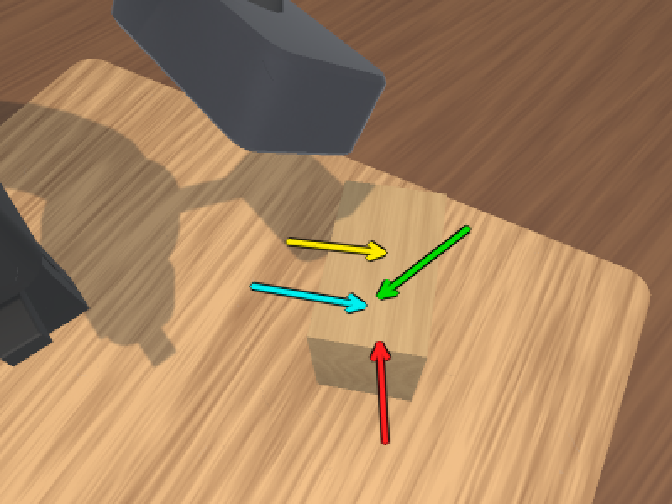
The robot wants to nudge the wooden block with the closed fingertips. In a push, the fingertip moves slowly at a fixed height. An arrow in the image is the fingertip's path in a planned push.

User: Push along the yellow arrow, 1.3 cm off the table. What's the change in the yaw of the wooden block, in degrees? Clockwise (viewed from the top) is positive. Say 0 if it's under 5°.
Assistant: 38
